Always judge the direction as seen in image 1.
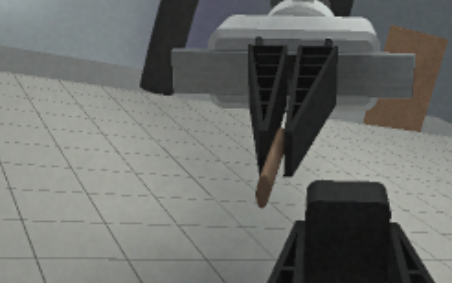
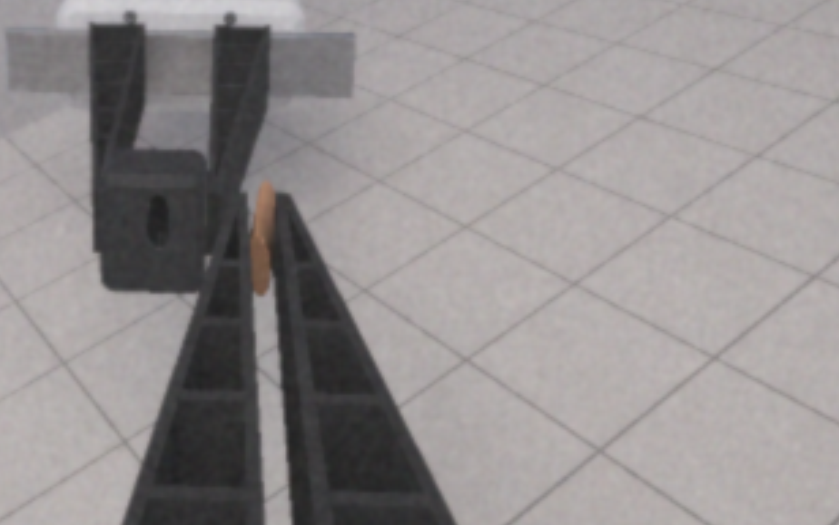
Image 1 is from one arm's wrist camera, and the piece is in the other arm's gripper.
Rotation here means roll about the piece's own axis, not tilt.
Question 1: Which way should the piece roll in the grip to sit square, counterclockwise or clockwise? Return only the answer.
Counterclockwise
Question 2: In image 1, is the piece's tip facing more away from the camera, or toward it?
Toward
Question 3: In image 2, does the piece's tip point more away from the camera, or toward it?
Away
